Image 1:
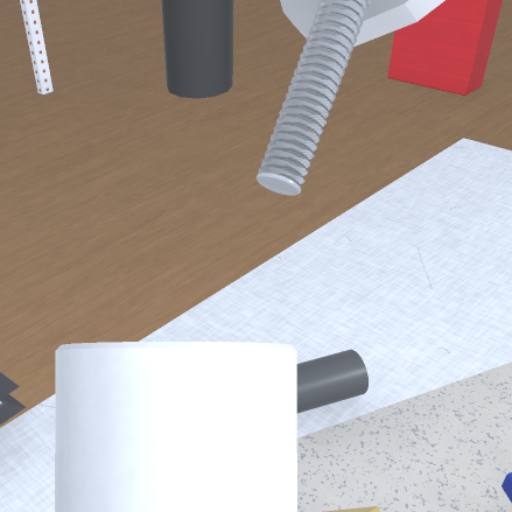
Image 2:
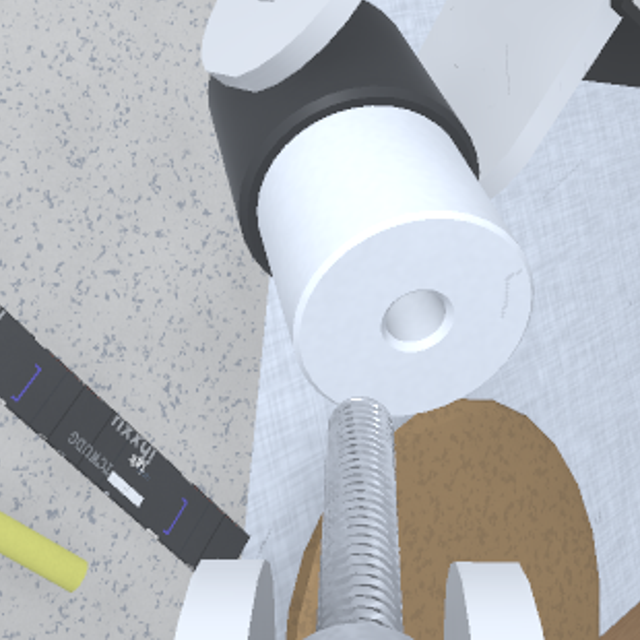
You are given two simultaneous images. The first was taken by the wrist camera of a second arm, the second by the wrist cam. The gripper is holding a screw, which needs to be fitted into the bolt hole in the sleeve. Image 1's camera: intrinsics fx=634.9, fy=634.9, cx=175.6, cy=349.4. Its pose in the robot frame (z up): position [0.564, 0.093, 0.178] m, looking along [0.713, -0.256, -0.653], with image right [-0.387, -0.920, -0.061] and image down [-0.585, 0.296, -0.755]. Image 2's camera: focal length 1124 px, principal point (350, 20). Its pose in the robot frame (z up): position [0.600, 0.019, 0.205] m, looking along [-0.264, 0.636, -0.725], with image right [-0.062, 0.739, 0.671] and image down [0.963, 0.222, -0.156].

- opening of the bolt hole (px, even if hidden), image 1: (176, 345)
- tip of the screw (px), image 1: (277, 186)
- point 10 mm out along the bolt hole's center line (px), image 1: (176, 219)
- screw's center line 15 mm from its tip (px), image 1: (339, 16)
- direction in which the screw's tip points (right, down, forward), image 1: [-0.34, 0.94, -0.01]
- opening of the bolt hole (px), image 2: (417, 321)
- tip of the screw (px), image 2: (360, 425)
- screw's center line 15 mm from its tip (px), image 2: (359, 593)
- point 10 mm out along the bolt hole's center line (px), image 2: (461, 418)
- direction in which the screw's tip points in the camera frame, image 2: [0.01, -0.17, 0.99]
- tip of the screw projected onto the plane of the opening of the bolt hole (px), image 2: (315, 290)
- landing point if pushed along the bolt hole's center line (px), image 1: (278, 346)

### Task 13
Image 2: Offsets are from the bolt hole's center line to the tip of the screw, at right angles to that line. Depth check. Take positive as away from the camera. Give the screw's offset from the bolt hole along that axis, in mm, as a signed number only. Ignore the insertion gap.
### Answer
-6.3

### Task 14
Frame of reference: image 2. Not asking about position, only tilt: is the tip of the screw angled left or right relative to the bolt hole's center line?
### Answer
right

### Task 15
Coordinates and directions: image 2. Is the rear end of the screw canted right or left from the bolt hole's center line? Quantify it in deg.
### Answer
left, 9°

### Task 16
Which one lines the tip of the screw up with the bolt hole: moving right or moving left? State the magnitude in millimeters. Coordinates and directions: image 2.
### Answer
right, 6.0 mm

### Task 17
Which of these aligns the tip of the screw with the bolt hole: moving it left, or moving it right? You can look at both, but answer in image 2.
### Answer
right

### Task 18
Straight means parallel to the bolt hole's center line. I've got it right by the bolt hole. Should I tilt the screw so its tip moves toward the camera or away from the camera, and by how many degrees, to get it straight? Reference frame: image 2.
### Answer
Tip toward the camera, 18°

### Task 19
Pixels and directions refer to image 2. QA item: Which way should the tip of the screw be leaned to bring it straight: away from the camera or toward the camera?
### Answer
The tip should be leaned 18° toward the camera.
